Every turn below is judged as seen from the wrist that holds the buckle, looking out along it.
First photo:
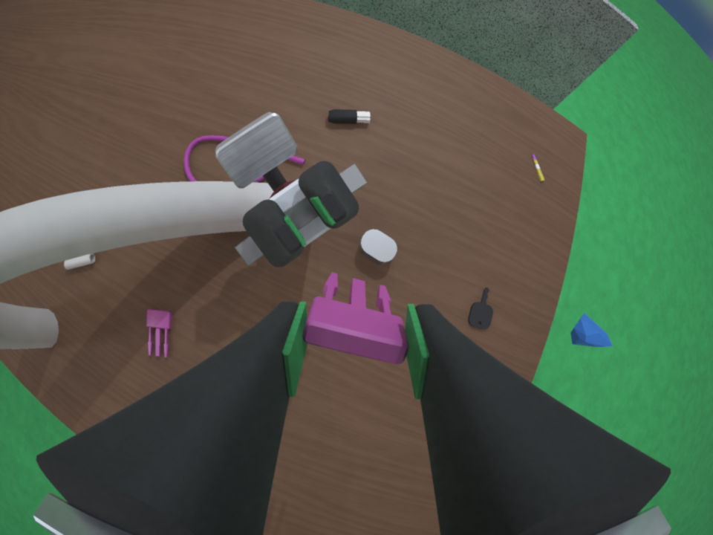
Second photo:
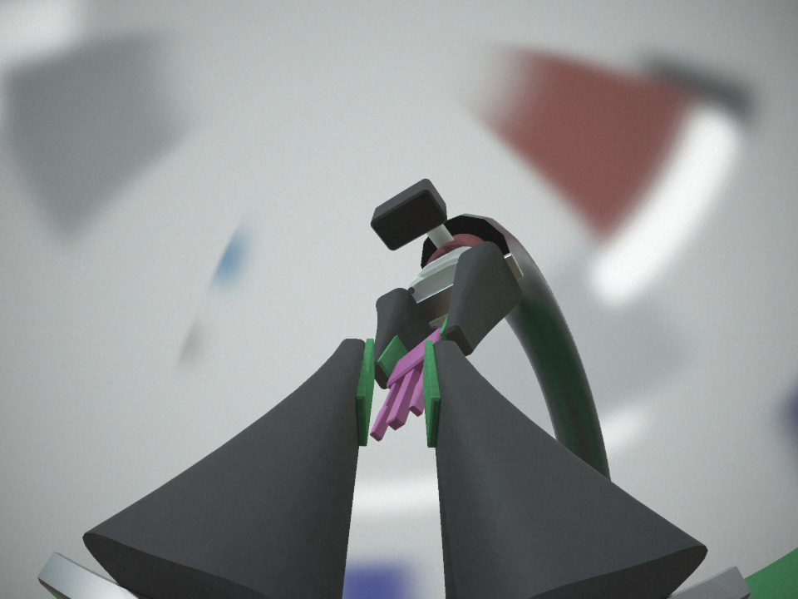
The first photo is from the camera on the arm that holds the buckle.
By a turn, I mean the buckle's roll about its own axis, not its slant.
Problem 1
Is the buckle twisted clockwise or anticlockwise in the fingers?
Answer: clockwise
